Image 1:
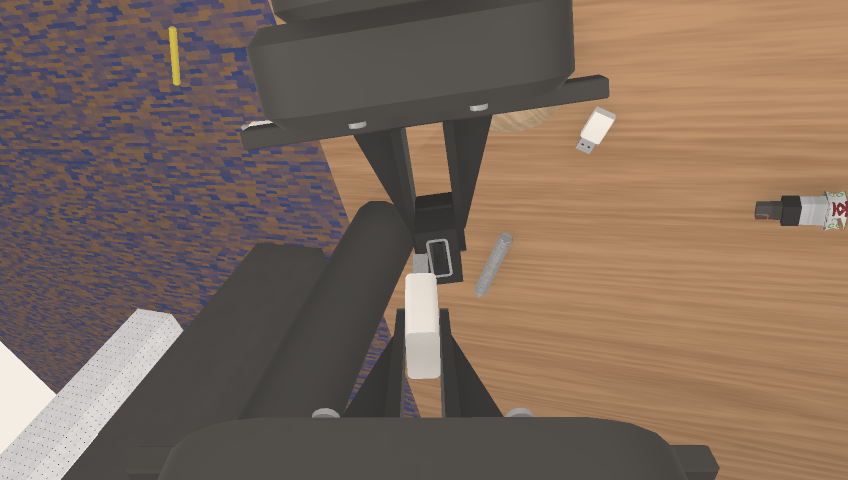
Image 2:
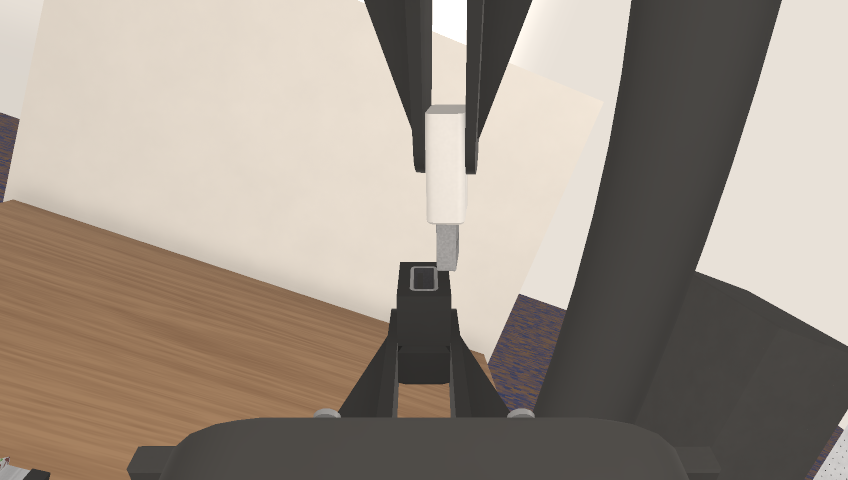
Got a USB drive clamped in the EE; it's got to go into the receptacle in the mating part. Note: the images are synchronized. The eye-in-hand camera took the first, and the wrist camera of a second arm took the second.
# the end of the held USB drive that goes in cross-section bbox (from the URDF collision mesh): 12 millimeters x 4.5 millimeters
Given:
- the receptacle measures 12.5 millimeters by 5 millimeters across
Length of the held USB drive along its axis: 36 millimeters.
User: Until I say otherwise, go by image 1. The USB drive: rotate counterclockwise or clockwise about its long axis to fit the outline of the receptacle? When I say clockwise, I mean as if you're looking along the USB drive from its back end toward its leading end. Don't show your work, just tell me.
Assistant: counterclockwise
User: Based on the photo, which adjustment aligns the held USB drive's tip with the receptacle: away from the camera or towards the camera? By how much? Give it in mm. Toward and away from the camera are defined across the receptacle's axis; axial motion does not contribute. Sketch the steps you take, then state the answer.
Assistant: Image 1: leading end at (420, 269), receptacle at (439, 258)
Image 2: leading end at (448, 261), receptacle at (424, 278)
Let g be the gap along the axis, d the offset away from image 1's camera, and s the offset to the right in image 1
s ≈ -5.8 mm
In image 1 it looks 3.2 mm out along the axis: 0.58 g + 0.82 d + 0.02 s = 3.2
In image 2 it looks 4.0 mm out along the axis: 0.91 g + 0.41 d + 0.05 s = 4.0
Solving: g = 4.2 mm, d = 1.0 mm
So: 1.0 mm towards
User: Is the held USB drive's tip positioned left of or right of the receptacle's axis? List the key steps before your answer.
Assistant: Leading end at (420, 269), receptacle at (439, 258)
Gap along the axis ≈ 4.3 mm
Pushed straight in, it lands at (420, 261)
Its miss has a component of 18.8 px left
Scale that way ≈ 3.24 px/mm
Offset = 18.8 / 3.24 = 5.8 mm
So: left
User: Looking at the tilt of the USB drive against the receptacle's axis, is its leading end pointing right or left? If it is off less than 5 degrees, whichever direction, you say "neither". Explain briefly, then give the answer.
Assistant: Leading end at (420, 269)
30 mm back along its center line: (422, 338)
If it were straight, that would be at (420, 339)
The difference has a component of 2.6 px right
At about 3.89 px/mm, that's 2.6 / 3.89 = 0.7 mm
Its back end leans asin(0.7 / 30) = 1° that way, so its leading end points left
So: neither
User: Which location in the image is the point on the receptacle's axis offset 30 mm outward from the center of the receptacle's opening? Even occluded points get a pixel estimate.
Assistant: (442, 324)
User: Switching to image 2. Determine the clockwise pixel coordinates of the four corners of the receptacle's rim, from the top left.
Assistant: (414, 267), (433, 267), (434, 289), (413, 289)
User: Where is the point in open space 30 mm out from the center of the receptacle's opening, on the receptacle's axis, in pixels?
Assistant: (424, 156)
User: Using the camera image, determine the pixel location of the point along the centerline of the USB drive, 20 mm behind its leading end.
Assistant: (447, 181)
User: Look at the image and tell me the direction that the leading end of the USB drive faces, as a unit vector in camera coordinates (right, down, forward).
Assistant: [0.02, 0.94, 0.35]
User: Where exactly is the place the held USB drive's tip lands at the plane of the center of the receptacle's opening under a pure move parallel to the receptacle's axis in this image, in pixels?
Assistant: (448, 277)
